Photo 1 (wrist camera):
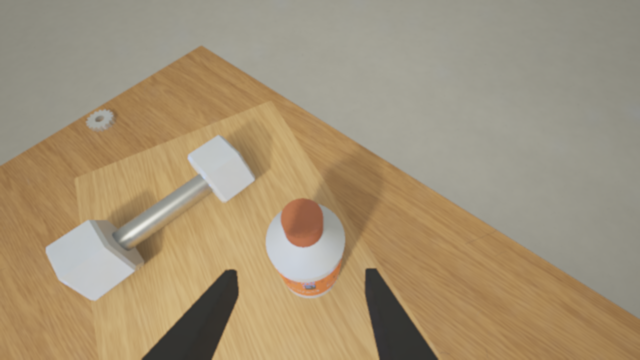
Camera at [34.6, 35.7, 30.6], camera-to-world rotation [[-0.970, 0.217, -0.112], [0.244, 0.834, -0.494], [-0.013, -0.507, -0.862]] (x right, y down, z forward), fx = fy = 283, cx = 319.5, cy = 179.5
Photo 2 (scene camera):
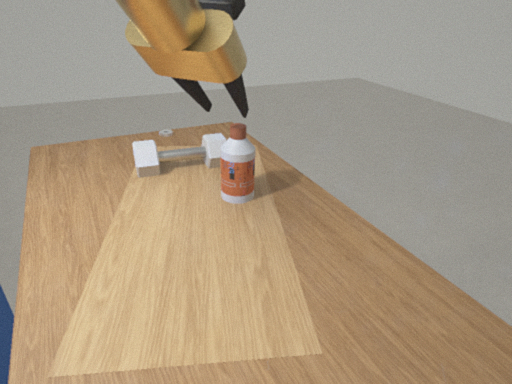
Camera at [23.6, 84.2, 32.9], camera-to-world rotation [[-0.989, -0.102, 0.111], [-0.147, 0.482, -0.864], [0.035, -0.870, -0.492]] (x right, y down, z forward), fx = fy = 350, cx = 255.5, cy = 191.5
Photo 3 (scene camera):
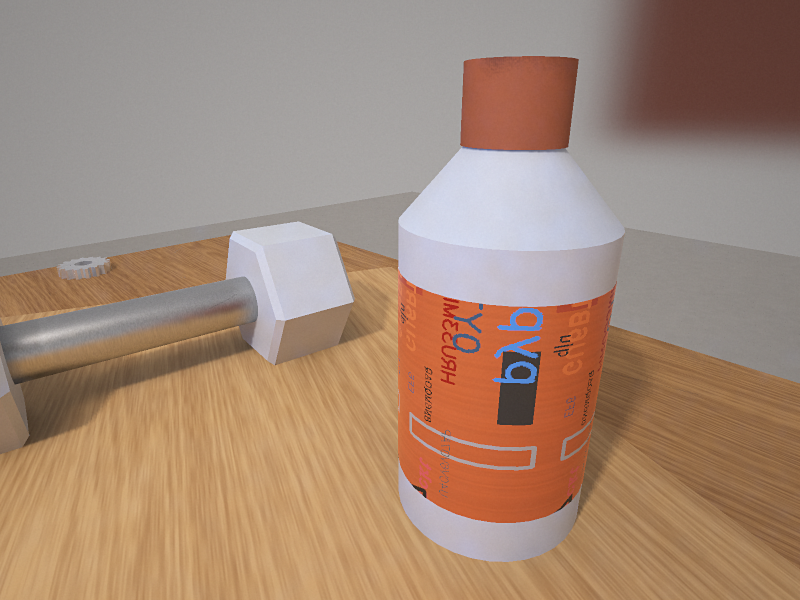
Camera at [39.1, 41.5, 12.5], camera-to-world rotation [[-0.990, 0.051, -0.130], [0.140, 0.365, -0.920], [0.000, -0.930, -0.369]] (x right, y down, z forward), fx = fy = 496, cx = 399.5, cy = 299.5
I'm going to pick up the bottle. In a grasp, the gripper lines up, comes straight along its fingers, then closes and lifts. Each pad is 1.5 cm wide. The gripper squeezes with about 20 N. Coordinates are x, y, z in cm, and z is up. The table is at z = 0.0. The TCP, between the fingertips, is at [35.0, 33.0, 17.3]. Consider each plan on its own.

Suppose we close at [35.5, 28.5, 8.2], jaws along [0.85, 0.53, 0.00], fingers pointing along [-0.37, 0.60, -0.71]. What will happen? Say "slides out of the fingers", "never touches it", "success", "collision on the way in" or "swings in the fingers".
collision on the way in

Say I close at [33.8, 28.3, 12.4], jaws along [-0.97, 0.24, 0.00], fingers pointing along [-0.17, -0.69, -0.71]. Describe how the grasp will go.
It's held firmly, and lifts cleanly.

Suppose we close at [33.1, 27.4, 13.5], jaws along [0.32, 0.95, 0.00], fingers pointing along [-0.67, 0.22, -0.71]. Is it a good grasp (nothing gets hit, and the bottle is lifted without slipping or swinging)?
Yes.

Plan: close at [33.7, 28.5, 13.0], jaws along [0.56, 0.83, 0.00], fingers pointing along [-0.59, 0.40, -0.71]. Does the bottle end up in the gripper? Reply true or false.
true
